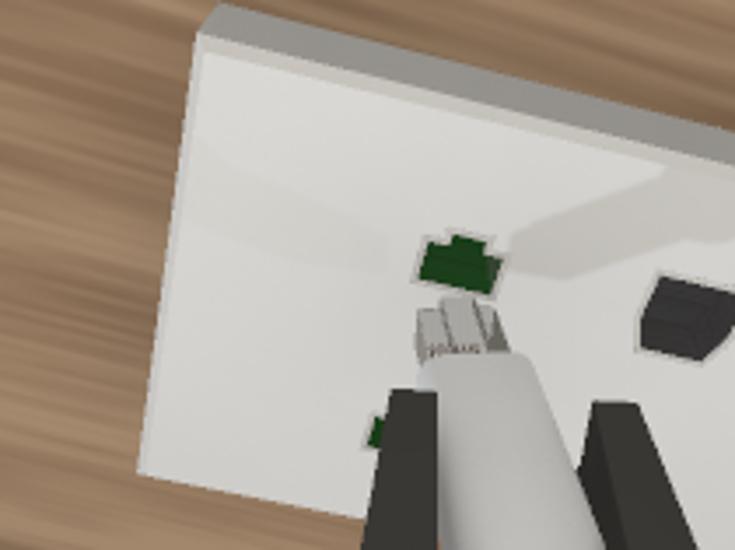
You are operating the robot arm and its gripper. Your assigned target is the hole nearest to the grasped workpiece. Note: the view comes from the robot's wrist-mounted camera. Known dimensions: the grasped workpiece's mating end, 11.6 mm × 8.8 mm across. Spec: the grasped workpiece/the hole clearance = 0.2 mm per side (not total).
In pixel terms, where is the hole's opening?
[460, 268]
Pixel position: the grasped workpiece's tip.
[454, 325]
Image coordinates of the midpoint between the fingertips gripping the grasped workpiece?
[505, 460]
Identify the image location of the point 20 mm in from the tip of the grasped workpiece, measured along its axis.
[480, 414]
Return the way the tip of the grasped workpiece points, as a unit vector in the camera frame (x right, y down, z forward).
[-0.12, -0.52, 0.85]
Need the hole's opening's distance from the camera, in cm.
14.3 cm
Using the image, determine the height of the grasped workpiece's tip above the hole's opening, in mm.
9
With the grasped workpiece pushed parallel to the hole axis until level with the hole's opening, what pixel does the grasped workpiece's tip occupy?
[452, 291]
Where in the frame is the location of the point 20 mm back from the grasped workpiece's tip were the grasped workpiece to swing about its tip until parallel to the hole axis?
[456, 412]
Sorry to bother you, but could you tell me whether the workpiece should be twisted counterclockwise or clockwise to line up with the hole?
Clockwise
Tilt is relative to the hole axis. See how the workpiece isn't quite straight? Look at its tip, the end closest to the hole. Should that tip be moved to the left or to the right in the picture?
Right
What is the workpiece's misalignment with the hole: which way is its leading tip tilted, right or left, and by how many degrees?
Left, 9 degrees
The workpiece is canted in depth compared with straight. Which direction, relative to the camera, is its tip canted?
Toward the camera
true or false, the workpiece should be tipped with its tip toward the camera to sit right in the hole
false
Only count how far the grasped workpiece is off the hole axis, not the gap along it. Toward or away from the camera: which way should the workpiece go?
Toward the camera
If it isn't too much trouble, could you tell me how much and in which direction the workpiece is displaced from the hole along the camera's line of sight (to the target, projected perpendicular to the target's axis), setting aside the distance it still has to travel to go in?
4 mm away from the camera
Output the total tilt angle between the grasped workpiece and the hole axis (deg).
9
